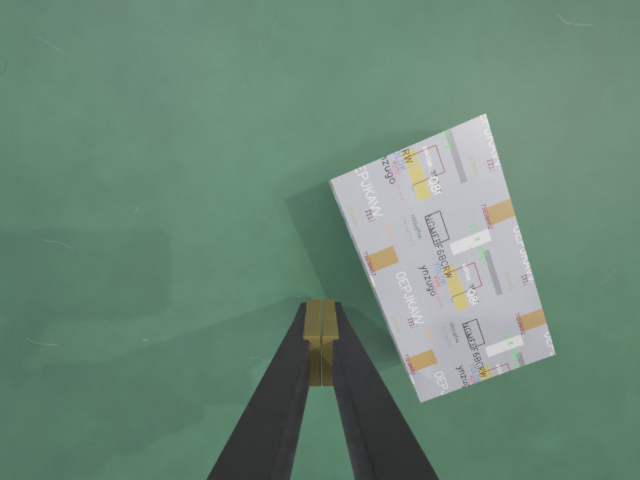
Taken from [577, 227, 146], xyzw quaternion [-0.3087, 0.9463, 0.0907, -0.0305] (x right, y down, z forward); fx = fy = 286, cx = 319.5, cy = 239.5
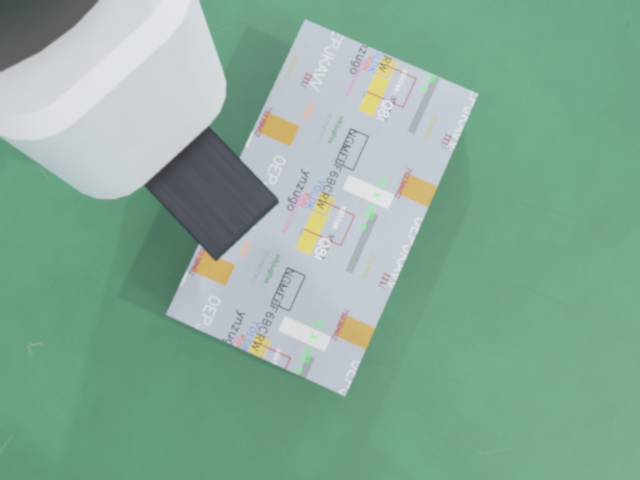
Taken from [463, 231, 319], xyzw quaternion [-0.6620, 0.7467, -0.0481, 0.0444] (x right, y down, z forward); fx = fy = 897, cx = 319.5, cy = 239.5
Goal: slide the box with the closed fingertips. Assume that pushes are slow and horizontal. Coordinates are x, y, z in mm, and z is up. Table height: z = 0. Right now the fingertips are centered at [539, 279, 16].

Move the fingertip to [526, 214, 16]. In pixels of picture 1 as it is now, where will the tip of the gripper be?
[425, 228]

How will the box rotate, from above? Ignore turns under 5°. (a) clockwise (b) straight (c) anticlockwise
a
